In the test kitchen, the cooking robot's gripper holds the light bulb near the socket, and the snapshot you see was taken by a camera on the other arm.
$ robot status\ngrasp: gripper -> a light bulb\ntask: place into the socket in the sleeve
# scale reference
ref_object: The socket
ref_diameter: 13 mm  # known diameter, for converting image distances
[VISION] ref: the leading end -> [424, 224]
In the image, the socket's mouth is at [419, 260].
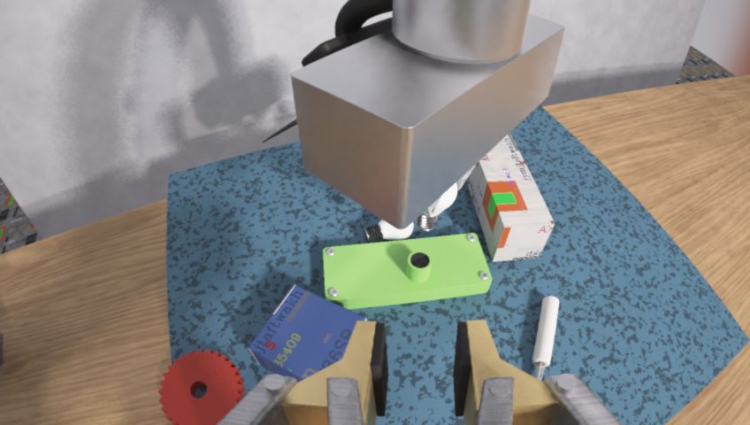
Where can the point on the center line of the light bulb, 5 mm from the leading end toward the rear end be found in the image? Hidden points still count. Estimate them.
[426, 218]
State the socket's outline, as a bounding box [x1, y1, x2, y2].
[410, 252, 429, 268]
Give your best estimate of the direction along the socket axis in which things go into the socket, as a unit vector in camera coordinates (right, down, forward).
[0.00, 0.69, 0.73]
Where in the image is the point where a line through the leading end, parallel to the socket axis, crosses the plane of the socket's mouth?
[419, 260]
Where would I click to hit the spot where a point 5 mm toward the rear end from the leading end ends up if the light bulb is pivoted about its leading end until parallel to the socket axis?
[425, 218]
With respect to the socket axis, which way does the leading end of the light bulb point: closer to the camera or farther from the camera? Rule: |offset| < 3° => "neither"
closer
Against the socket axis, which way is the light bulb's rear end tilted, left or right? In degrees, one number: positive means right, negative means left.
+8
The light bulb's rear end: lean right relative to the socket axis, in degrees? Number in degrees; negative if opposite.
+8
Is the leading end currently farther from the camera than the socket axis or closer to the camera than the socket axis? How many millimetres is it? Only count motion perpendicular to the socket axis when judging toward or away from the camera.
0.0 mm
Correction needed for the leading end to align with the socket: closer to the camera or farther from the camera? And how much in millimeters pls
0.0 mm
